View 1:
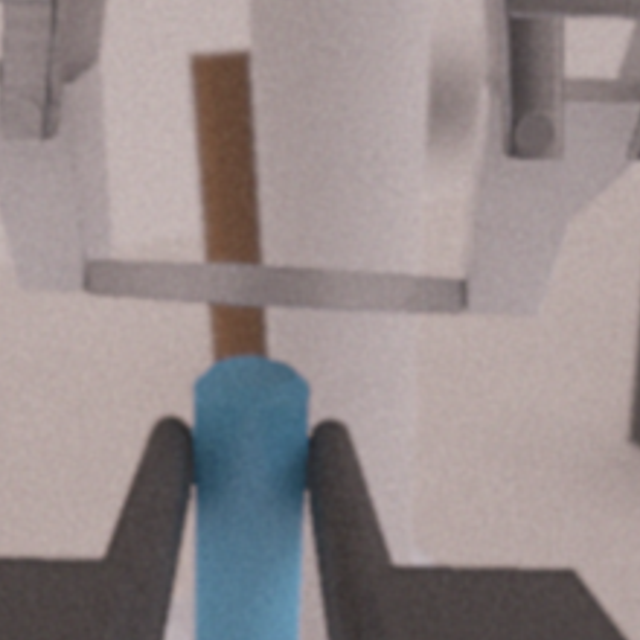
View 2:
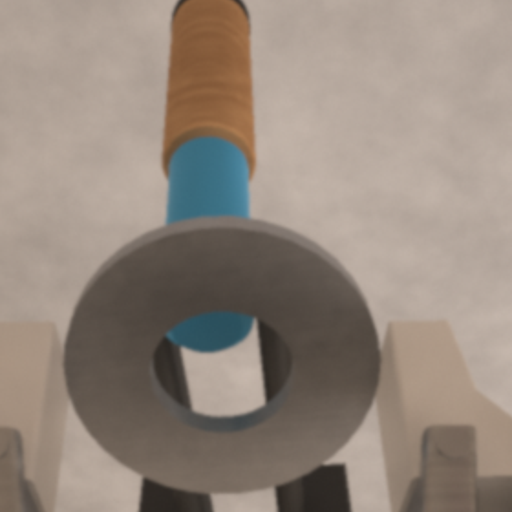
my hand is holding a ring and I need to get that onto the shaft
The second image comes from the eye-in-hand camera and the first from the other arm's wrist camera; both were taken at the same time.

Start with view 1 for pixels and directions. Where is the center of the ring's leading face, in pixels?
(275,304)

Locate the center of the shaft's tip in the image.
(252,371)

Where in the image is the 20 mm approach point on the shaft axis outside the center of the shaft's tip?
(255,224)

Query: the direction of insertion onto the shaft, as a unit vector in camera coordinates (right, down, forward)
[-0.02, 0.91, 0.42]

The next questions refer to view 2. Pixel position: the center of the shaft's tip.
(206,328)

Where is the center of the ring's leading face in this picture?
(222,359)

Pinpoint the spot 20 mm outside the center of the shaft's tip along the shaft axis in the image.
(205,421)

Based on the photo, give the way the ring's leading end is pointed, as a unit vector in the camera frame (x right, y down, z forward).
[-0.02, -0.56, 0.83]

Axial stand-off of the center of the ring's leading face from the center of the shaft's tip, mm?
8.9 mm

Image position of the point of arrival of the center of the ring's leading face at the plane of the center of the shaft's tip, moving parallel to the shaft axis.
(222,320)

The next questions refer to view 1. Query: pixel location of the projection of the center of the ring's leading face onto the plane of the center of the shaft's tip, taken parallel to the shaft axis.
(273,367)

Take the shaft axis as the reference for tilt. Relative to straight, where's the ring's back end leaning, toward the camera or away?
It's leaning away from the camera.

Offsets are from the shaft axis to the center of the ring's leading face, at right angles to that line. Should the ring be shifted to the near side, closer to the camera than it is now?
Yes

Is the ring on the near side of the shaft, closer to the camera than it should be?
No

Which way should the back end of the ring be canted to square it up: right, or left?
It should be canted left.

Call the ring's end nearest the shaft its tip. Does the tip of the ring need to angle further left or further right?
Further right

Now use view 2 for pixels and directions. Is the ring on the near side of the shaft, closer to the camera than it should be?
Yes

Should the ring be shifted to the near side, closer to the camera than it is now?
No
